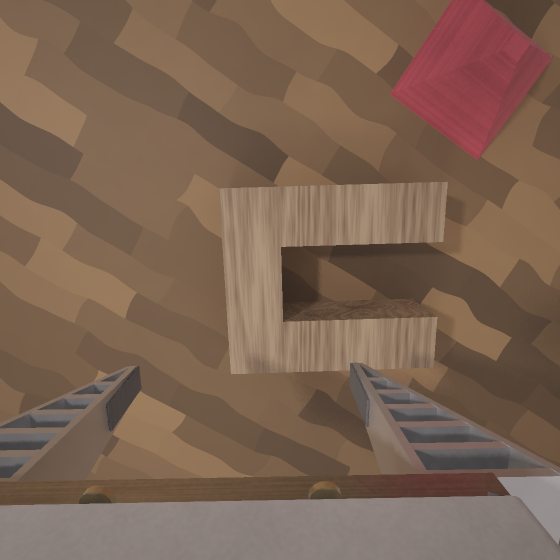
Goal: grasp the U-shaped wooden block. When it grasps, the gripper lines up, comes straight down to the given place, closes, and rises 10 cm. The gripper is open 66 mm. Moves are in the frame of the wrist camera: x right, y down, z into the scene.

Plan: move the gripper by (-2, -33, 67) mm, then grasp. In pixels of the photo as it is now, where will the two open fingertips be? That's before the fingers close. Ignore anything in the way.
(189, 275) and (320, 273)

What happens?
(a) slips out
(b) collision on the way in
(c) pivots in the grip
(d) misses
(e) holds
e

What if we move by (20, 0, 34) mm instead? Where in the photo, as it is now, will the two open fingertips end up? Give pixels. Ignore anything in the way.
(222, 354) and (382, 352)

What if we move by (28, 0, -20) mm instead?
(218, 398) and (472, 394)
